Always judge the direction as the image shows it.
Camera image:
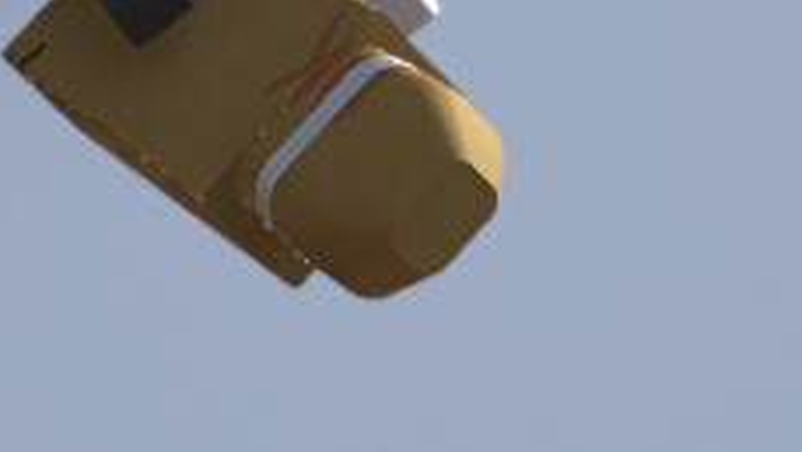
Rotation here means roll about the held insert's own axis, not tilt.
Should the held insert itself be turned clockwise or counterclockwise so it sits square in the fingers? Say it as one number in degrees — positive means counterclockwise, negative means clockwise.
-5
